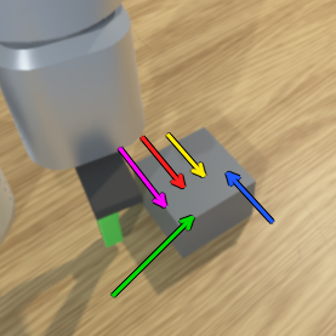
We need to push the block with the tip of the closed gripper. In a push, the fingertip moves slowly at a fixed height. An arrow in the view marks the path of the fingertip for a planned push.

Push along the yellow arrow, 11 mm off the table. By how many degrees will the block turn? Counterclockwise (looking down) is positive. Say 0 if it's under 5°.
-23
